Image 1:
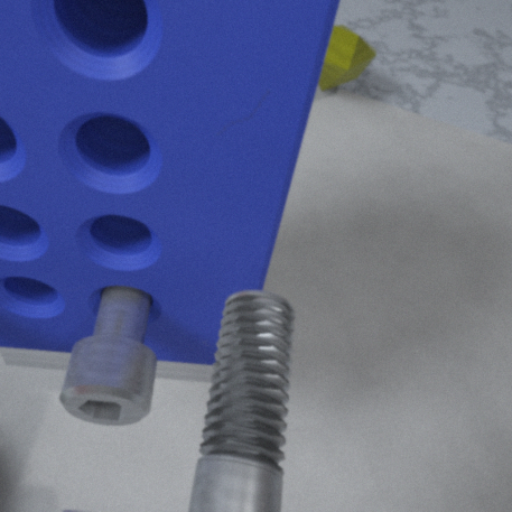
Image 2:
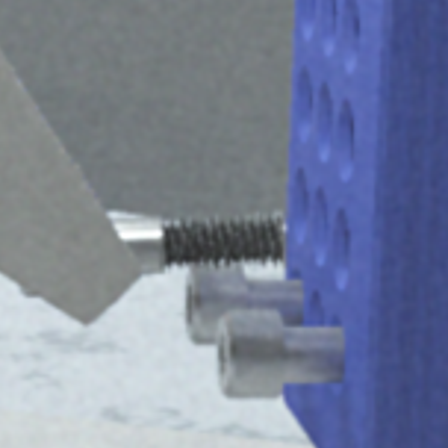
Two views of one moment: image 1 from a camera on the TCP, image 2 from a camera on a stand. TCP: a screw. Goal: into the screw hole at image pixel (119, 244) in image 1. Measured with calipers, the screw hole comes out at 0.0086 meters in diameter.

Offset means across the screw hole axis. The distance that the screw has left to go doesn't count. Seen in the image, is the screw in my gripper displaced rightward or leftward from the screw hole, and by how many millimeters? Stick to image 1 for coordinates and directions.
Rightward, 17.9 mm
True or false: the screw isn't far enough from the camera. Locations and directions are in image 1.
True
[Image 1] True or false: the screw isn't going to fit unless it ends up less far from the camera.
False
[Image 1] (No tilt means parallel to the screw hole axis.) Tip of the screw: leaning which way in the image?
Right
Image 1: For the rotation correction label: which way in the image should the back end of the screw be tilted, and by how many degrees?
Right, 7°
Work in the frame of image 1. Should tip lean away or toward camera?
away
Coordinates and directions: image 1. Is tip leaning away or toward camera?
toward
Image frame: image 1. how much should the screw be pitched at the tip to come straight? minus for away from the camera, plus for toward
-5°
